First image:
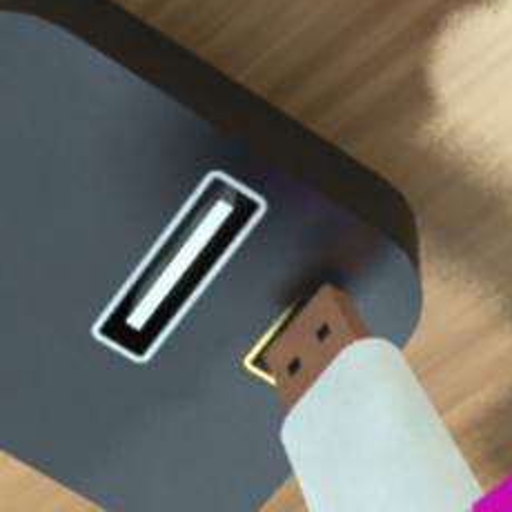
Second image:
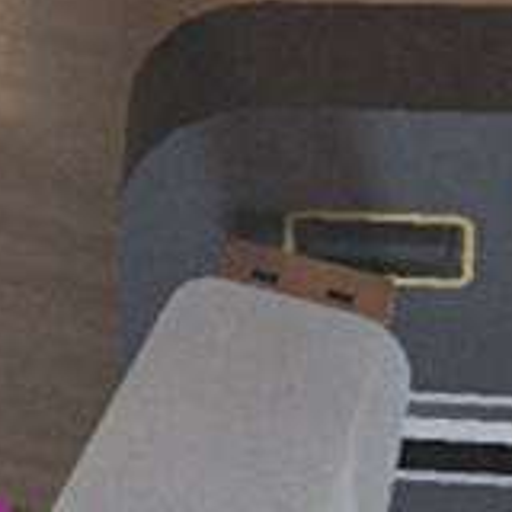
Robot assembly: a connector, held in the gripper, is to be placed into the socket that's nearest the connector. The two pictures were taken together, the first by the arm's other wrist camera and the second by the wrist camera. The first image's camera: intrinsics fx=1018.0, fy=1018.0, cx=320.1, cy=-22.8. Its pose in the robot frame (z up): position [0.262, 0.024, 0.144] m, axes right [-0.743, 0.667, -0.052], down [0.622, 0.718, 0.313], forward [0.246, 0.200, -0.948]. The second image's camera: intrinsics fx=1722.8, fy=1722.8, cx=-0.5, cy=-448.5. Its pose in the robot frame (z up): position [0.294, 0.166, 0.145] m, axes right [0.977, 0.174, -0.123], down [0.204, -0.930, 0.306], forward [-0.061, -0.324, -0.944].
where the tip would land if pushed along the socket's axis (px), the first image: [308, 308]
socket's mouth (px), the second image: [378, 248]
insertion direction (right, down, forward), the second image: [0.12, -0.31, 0.94]

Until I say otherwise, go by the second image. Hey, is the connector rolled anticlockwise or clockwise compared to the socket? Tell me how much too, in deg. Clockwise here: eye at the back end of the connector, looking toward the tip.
clockwise, 7°

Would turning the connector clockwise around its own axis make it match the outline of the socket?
no
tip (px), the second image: [309, 287]
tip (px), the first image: [307, 325]
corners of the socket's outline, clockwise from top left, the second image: [292, 216], [465, 223], [463, 279], [292, 272]
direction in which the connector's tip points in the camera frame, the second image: [0.31, 0.03, 0.95]
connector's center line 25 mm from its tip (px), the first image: [384, 483]
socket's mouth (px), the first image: [291, 340]
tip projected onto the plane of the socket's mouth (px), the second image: [307, 256]

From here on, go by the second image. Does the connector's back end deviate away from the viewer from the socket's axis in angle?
no

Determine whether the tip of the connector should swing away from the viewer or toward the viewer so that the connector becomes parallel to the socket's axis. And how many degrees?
toward, 20°

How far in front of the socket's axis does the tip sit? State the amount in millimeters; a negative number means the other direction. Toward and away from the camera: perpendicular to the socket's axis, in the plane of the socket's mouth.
-1
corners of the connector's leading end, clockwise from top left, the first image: [325, 281], [350, 296], [289, 369], [262, 355]
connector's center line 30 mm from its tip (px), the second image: [235, 487]

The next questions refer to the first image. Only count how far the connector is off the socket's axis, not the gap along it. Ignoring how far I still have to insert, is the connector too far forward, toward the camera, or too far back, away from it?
It's too far forward.

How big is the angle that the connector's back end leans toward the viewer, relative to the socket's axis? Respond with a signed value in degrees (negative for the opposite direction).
0
